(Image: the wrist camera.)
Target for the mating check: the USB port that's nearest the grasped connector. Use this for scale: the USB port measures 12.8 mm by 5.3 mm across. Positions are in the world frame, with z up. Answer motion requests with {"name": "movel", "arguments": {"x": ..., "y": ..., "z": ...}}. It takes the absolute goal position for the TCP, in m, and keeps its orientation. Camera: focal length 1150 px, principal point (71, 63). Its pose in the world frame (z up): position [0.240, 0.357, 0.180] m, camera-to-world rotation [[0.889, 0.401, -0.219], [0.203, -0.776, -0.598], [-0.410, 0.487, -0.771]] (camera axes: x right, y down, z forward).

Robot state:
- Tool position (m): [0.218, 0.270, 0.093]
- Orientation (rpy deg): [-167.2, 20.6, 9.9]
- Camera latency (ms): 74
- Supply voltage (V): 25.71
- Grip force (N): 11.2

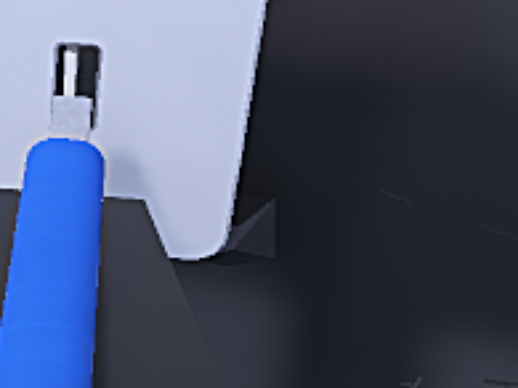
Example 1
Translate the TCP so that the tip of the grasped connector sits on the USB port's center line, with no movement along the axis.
{"name": "movel", "arguments": {"x": 0.218, "y": 0.270, "z": 0.093}}
